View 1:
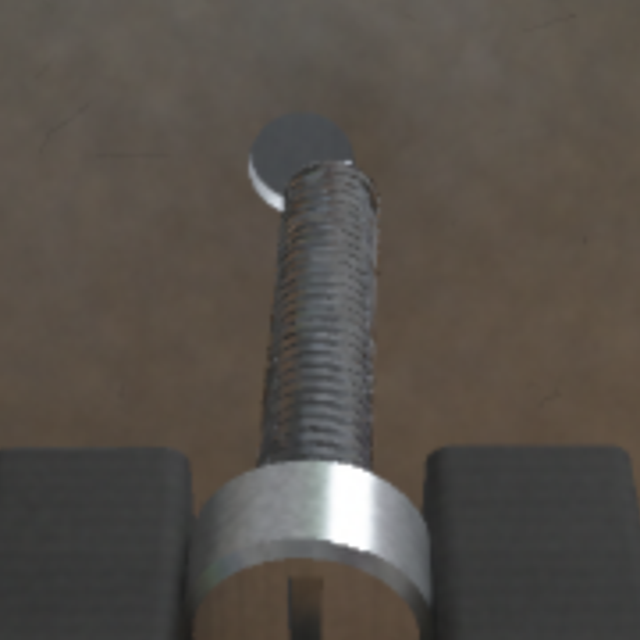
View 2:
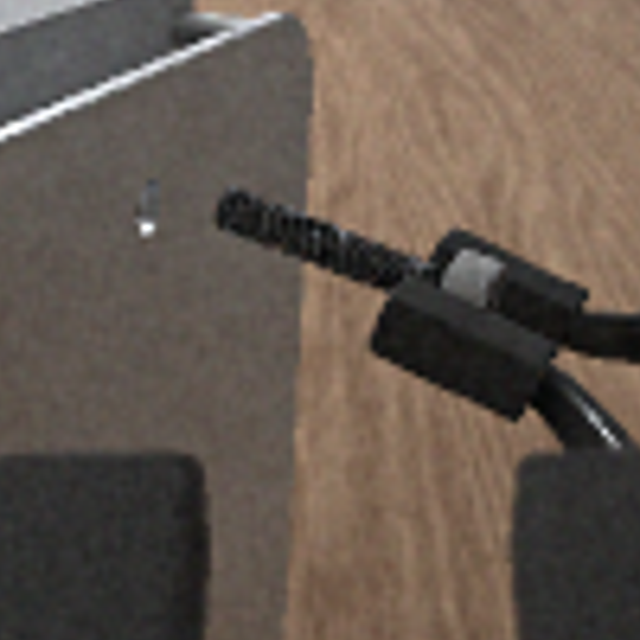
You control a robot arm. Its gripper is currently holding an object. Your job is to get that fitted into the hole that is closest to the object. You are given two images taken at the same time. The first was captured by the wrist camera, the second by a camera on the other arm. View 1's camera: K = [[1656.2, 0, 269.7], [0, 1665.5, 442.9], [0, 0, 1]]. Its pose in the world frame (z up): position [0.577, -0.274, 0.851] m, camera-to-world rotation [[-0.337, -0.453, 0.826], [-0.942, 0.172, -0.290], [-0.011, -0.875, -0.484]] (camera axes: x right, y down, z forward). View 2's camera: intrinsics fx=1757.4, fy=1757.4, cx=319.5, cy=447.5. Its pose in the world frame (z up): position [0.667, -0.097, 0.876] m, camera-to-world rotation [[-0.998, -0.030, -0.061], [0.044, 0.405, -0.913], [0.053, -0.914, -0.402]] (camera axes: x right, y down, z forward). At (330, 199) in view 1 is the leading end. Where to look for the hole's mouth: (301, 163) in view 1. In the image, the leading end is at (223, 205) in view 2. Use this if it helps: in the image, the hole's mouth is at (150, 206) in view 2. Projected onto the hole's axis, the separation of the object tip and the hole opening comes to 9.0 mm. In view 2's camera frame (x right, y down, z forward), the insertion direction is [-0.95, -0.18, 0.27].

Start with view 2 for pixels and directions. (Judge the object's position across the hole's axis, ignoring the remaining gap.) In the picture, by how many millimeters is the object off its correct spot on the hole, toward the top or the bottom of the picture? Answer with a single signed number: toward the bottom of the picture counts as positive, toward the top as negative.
-1.5 mm

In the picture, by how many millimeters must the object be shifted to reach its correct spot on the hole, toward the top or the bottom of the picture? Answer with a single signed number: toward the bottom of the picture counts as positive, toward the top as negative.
+1.5 mm

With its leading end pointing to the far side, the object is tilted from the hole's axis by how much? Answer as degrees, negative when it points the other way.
-2

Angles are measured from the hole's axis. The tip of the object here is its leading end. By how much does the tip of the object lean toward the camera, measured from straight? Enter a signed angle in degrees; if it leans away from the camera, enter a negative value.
2°

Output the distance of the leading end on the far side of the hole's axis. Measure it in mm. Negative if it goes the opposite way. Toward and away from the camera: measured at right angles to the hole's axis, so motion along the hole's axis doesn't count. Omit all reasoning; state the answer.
1.5

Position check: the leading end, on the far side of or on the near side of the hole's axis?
far side

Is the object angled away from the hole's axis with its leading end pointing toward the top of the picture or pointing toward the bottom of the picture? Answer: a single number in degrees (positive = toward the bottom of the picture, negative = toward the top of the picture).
-12

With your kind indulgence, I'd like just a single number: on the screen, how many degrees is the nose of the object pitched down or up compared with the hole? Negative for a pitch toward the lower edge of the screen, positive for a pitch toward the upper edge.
+12°
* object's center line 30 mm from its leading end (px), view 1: (310, 546)
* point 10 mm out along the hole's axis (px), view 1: (299, 219)
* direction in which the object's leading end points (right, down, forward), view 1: [0.06, -0.66, 0.75]
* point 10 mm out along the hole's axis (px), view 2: (224, 217)
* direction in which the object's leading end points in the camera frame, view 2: [-0.90, -0.38, 0.21]
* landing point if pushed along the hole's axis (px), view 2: (156, 195)
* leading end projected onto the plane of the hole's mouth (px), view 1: (330, 150)

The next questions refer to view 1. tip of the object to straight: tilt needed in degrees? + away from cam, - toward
+12°

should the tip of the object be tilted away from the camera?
yes

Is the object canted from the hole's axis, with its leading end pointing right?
yes

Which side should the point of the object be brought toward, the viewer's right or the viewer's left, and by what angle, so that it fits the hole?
The viewer's left, 2°
